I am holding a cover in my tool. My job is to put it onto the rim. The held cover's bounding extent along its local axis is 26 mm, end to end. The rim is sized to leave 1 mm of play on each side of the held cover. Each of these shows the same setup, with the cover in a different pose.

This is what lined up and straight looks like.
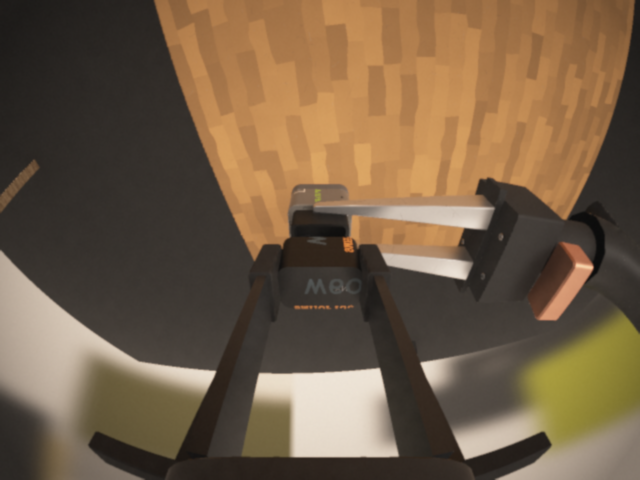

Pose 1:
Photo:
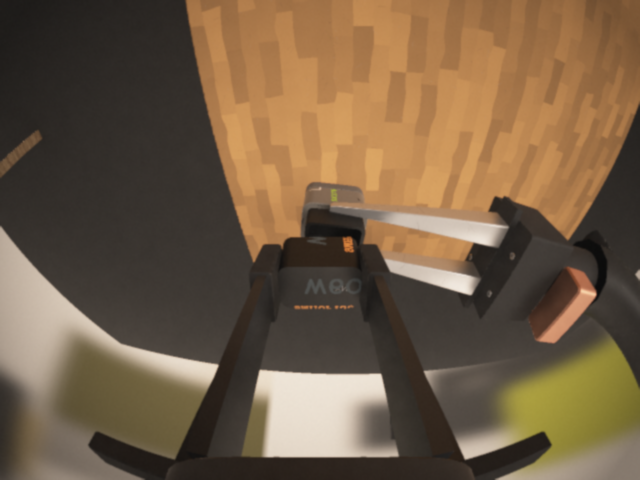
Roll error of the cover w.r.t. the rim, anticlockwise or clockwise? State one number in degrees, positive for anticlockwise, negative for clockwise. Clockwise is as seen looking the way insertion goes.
+5.6
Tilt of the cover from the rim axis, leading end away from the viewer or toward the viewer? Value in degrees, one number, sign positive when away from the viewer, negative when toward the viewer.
-0.3
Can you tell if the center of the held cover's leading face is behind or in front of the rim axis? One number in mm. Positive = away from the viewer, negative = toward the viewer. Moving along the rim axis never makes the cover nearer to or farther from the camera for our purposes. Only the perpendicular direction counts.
+2.6
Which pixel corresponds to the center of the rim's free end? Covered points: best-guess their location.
(333, 241)

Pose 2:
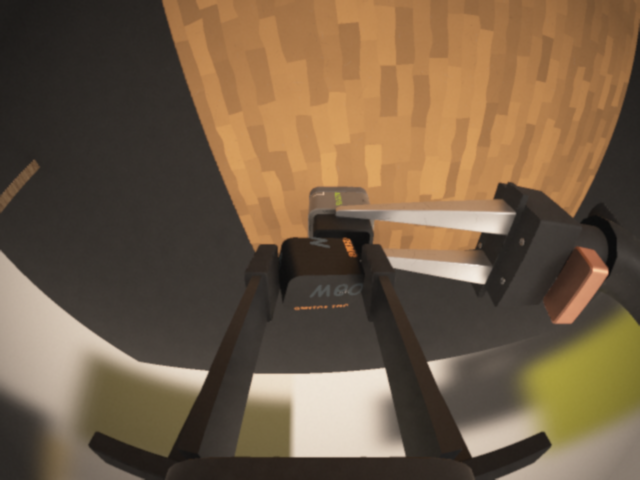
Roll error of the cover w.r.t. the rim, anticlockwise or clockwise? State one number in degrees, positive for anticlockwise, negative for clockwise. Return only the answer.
-13.5
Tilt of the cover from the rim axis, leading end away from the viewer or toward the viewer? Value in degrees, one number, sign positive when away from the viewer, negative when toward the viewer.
-11.8
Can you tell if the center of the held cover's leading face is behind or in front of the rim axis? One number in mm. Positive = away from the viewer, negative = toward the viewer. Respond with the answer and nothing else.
-1.3
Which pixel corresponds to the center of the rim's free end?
(343, 246)

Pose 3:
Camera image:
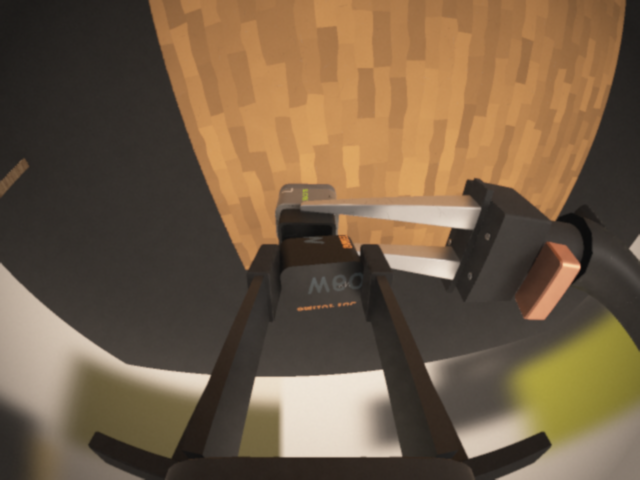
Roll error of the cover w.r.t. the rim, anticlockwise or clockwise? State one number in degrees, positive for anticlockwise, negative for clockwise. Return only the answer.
+1.7
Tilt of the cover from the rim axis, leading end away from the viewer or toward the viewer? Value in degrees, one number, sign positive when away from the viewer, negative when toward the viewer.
+2.6
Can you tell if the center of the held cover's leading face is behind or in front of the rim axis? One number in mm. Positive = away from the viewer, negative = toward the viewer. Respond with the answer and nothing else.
+1.0
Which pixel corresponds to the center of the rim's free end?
(306, 239)

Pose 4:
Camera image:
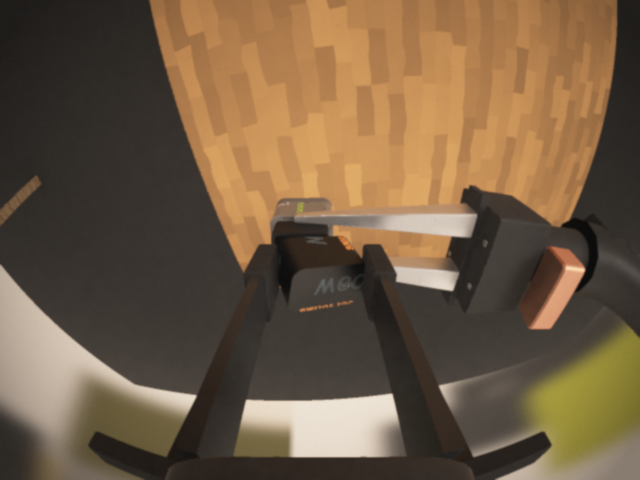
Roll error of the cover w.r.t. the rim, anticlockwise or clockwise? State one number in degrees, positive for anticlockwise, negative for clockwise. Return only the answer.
-9.5
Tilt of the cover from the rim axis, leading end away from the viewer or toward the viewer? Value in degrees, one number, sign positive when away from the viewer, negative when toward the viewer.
-5.5
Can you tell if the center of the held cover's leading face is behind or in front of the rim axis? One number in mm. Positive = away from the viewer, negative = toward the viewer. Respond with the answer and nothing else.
-5.0
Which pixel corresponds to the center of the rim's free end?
(300, 250)

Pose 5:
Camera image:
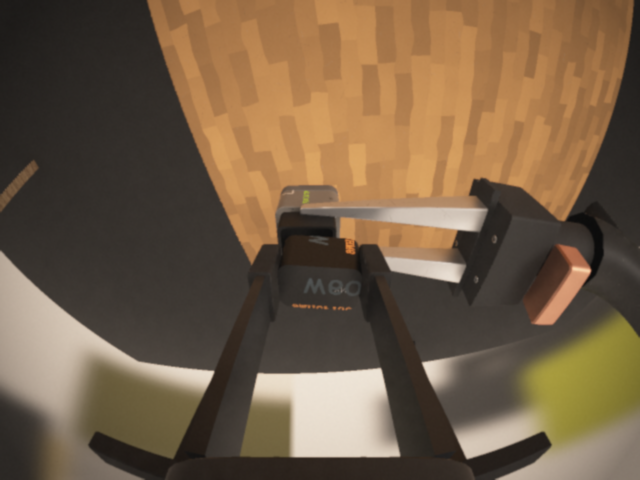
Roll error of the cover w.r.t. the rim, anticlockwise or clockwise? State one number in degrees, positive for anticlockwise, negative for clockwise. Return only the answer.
-2.4
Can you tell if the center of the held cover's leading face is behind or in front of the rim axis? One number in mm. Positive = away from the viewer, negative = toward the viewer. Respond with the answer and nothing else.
+0.1
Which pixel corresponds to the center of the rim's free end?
(306, 243)

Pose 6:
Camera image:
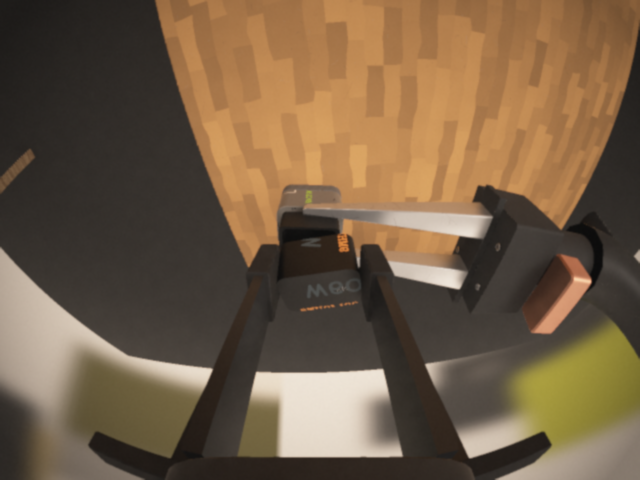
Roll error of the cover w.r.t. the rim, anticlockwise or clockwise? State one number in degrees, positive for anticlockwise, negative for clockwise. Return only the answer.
+12.7
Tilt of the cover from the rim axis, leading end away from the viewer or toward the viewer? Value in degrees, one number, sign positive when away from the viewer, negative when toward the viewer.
-7.4
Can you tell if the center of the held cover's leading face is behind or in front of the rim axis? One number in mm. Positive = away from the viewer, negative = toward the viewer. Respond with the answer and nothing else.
+1.2
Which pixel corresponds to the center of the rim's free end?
(308, 244)

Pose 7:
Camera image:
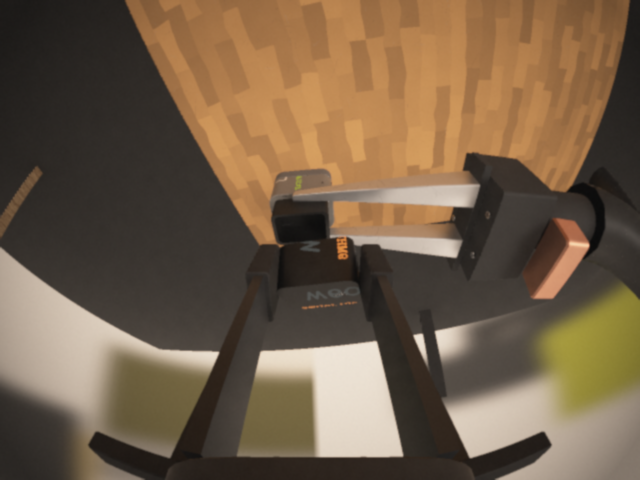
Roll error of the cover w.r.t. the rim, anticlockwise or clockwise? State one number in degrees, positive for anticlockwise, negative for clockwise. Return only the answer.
+8.3
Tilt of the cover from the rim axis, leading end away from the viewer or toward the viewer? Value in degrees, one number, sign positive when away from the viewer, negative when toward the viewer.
-14.7
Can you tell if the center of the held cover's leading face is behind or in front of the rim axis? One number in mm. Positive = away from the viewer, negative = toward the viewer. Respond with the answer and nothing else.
-0.8
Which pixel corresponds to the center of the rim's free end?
(301, 229)
